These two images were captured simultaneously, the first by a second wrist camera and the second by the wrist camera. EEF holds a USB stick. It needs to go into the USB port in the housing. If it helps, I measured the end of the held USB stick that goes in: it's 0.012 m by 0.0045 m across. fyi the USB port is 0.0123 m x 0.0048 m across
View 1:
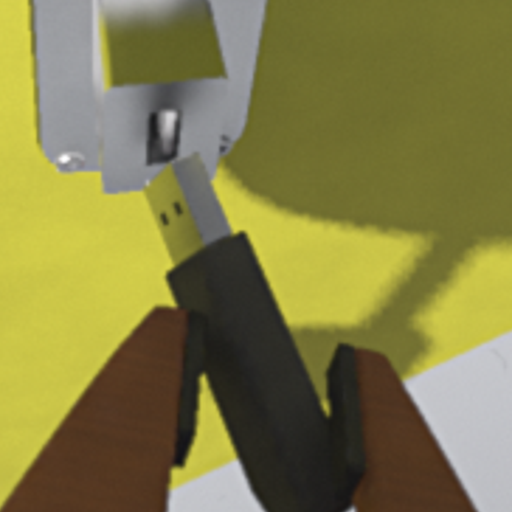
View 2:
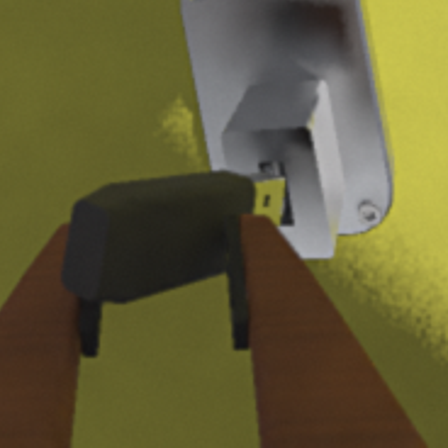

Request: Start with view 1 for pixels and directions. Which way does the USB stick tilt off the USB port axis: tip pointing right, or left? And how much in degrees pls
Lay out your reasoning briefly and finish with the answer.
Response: Tip at (169, 169)
30 mm back along its center line: (259, 385)
If it were straight, that would be at (202, 387)
The difference has a component of 59.9 px right
At about 8.3 px/mm, that's 59.9 / 8.3 = 7.2 mm
Its back end leans asin(7.2 / 30) = 14° that way, so its tip points left
So: 14° left

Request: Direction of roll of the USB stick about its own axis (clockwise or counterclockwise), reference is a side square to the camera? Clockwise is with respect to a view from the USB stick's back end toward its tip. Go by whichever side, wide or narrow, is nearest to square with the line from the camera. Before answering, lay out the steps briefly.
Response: Across its tip, its midline runs from (154, 174) to (182, 164)
Square to the camera, that would run from (154, 176) to (184, 162)
So it's rolled about 25° clockwise
So: Clockwise

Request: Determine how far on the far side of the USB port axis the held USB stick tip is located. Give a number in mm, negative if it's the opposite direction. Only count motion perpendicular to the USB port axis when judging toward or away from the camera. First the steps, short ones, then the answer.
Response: View 1: tip at (169, 169), USB port at (163, 138)
View 2: tip at (270, 209), USB port at (276, 194)
Let g be the gap along the axis, d the offset away from view 1's camera, and s the offset to the right in view 1
s ≈ 0.1 mm
In view 1 it looks 4.3 mm out along the axis: 0.81 g + 0.59 d = 4.3
In view 2 it looks 2.8 mm out along the axis: 0.51 g - 0.69 d + 0.51 s = 2.8
Solving: g = 5.3 mm, d = 0.0 mm
So: 0.0

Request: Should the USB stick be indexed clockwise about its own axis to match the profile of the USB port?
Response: No

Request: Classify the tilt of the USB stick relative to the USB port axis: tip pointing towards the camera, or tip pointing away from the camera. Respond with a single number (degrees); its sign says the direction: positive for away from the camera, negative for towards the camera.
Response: -26
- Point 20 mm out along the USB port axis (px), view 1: (183, 265)
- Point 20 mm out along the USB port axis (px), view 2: (254, 258)
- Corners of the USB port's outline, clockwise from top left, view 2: (257, 162), (283, 161), (295, 226), (269, 226)
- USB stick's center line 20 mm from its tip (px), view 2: (204, 223)
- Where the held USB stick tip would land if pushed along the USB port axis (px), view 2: (276, 194)
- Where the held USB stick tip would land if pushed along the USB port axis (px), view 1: (164, 138)
